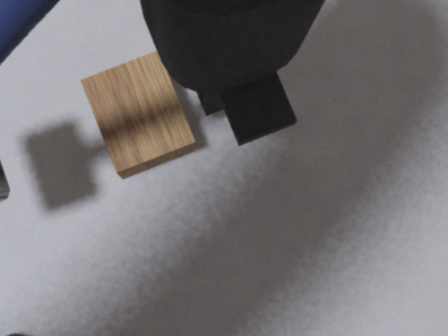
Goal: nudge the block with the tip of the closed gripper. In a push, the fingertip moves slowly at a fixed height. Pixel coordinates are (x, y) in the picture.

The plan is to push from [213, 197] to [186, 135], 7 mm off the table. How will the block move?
It slides, and turns counterclockwise by about 15° (seen from above).
